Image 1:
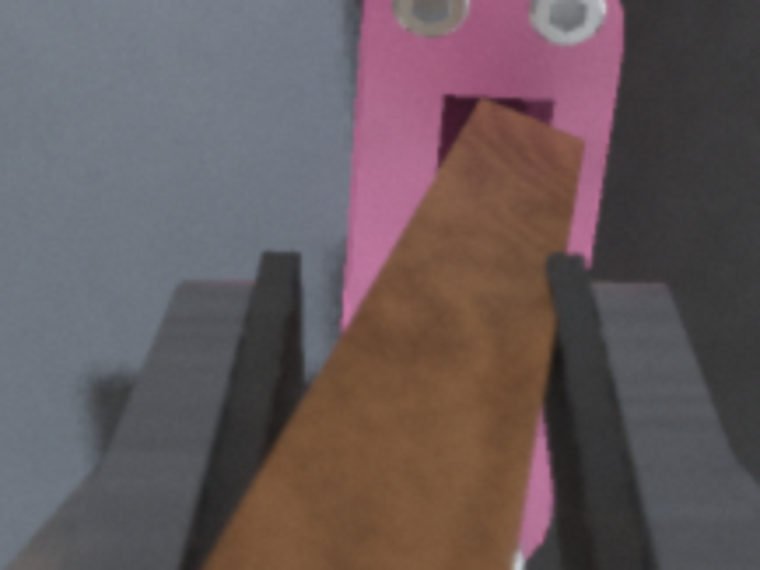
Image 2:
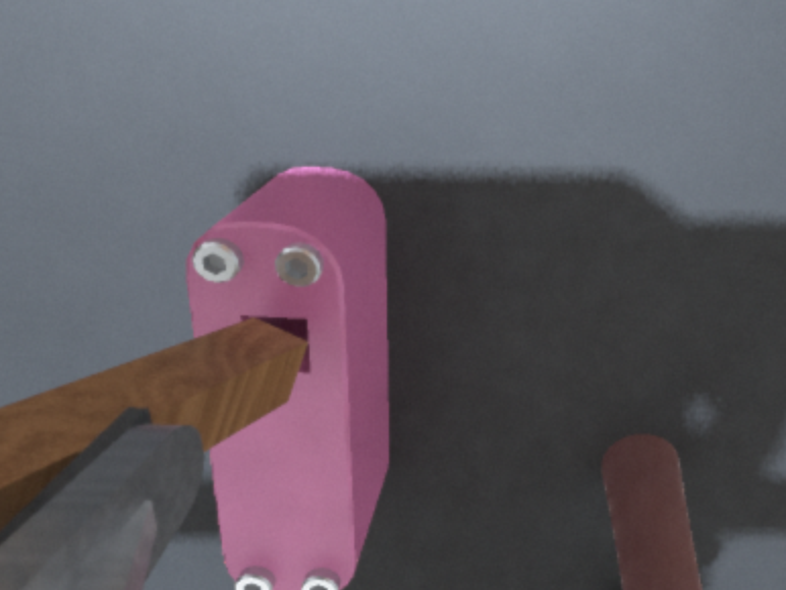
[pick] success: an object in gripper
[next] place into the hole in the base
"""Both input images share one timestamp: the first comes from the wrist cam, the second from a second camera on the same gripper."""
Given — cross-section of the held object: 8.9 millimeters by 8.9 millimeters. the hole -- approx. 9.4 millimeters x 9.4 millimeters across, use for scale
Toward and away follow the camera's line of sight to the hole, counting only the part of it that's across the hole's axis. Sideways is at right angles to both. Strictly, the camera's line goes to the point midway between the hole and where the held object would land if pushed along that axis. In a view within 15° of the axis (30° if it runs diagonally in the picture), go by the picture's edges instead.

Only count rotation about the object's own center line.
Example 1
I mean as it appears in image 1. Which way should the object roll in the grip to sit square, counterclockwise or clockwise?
Counterclockwise
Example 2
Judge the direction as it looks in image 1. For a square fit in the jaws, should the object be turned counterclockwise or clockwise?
Counterclockwise
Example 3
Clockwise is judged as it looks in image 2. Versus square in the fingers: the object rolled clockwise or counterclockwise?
Clockwise
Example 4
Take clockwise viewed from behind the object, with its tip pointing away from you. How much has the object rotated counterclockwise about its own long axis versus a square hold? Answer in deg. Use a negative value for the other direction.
-18.9
